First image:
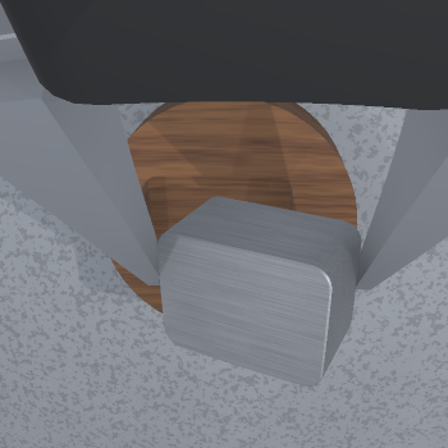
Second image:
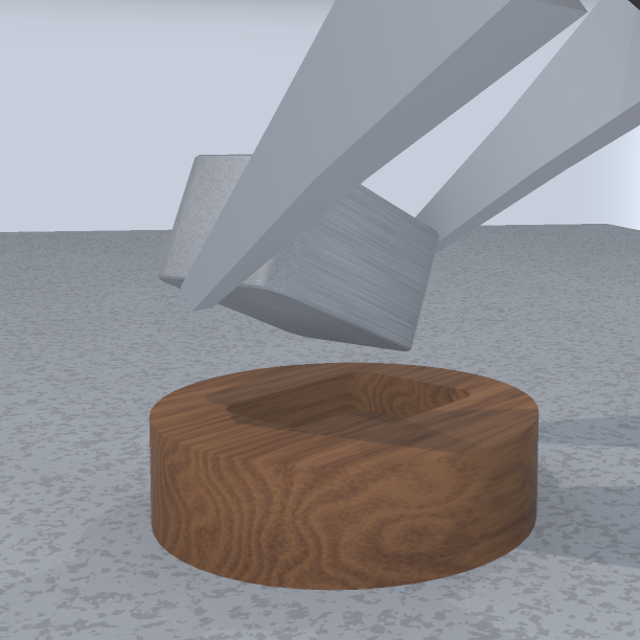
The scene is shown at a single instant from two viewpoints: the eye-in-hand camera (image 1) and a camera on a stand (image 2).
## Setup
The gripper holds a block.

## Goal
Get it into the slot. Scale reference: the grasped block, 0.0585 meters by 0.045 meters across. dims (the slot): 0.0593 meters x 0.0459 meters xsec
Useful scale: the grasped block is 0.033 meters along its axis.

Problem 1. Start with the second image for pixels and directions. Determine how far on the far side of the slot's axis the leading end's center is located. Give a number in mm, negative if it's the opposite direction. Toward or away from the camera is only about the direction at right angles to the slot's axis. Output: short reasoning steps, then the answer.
The second image: leading end at (287, 316), slot at (352, 400)
The first image: leading end at (278, 264), slot at (217, 229)
Let g be the gap along the axis, d the offset away from the second image's camera, and s the offset to the right in the second image
s ≈ -17.1 mm
In the second image it looks 21.7 mm out along the axis: 0.97 g + 0.25 d + 0.01 s = 21.7
In the first image it looks 8.5 mm out along the axis: 0.43 g + 0.73 d - 0.53 s = 8.5
Solving: g = 26.8 mm, d = -16.6 mm
Final answer: -16.6
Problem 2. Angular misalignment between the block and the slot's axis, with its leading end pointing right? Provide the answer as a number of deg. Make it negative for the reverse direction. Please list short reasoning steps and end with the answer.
Leading end at (287, 316)
20 mm back along its center line: (308, 243)
If it were straight, that would be at (287, 239)
The difference has a component of 20.4 px right
At about 3.88 px/mm, that's 20.4 / 3.88 = 5.3 mm
Its tail end leans asin(5.3 / 20) = 15° that way, so its leading end points left
Final answer: -15
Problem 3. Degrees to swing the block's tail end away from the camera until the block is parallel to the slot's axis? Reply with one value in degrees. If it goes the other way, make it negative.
-19
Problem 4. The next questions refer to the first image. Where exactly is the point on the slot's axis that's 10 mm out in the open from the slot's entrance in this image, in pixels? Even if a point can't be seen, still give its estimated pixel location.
(215, 240)
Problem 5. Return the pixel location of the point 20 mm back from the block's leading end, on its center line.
(255, 292)
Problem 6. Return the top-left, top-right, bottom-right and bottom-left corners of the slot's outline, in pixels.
(140, 176), (293, 176), (288, 279), (150, 277)
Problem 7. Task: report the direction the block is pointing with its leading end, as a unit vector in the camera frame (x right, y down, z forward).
[0.44, -0.50, 0.75]
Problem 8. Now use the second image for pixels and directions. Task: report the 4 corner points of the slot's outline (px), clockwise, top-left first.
(215, 409), (359, 370), (479, 392), (342, 440)
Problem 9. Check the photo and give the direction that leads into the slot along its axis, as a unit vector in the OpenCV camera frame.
[-0.01, 1.00, 0.10]
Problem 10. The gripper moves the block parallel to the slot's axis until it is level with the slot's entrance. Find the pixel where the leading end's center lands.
(288, 418)
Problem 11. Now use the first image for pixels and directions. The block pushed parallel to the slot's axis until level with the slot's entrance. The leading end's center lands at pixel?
(277, 232)
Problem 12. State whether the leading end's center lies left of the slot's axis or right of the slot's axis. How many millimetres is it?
24.1 mm right
